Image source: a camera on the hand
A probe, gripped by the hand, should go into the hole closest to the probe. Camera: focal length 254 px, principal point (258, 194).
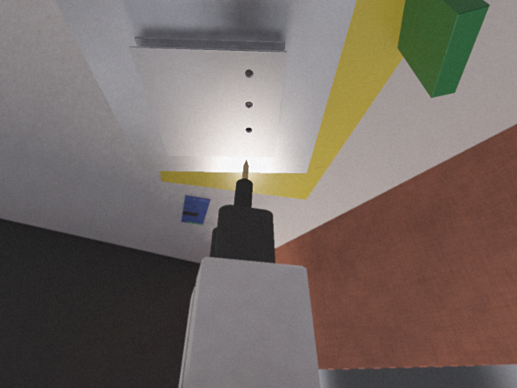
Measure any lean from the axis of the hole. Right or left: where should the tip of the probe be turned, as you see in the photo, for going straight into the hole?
left
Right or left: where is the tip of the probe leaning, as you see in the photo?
right
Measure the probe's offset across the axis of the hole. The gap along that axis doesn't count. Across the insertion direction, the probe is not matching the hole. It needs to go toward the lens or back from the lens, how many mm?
Toward the lens, 3.1 mm.
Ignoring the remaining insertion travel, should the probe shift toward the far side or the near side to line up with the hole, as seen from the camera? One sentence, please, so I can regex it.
It should shift toward the near side.
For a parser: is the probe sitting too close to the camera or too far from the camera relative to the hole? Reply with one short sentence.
It is too far from the camera.
